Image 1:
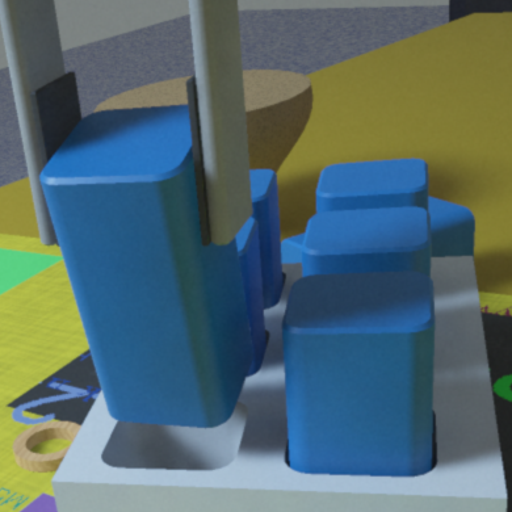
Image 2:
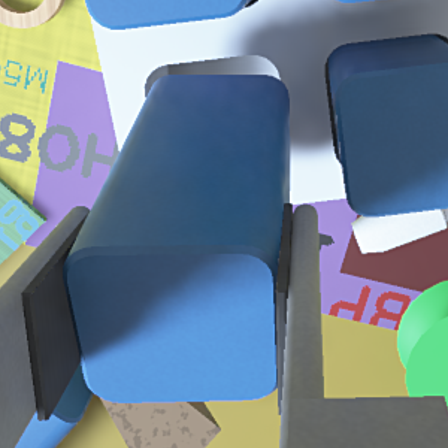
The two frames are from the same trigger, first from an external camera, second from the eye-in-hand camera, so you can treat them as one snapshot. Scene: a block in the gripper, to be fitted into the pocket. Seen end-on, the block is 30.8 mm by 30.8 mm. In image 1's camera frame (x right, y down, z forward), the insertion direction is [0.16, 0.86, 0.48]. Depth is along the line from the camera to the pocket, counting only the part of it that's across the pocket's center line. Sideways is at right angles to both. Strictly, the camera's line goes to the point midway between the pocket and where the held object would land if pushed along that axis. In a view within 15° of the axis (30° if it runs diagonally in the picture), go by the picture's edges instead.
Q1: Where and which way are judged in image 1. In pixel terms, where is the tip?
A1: (181, 384)

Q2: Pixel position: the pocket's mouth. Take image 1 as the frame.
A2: (175, 432)

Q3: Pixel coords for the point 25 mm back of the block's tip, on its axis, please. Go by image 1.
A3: (163, 301)

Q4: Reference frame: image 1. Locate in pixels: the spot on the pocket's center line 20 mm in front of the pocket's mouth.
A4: (166, 361)

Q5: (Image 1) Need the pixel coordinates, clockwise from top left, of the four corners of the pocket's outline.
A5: (128, 399), (252, 400), (231, 471), (94, 467)

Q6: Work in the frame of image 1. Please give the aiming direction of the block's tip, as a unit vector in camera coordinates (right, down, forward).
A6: [0.24, 0.74, 0.63]

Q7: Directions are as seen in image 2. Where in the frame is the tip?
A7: (223, 135)

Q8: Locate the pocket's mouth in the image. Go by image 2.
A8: (218, 125)

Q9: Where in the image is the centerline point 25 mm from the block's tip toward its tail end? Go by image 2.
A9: (209, 192)

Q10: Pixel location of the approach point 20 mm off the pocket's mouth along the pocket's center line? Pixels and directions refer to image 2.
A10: (207, 148)

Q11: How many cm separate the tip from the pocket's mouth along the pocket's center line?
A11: 1.32 cm

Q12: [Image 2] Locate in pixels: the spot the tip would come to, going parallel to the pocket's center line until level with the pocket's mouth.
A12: (229, 121)

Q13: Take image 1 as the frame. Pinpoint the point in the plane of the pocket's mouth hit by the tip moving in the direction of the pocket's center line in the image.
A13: (187, 430)

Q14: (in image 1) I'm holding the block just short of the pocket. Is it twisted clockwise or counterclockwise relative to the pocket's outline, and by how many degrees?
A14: Clockwise, 7 degrees.

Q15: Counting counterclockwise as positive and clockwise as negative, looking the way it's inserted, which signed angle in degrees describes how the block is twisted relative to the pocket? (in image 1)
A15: -7°

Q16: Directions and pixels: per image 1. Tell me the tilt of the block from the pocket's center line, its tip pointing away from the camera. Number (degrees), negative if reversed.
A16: 11

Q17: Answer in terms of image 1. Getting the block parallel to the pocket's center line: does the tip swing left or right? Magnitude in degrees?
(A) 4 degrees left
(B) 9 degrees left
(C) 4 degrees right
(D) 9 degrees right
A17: A

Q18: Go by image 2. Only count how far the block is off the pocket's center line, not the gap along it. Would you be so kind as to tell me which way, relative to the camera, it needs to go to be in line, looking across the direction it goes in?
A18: Away from the camera
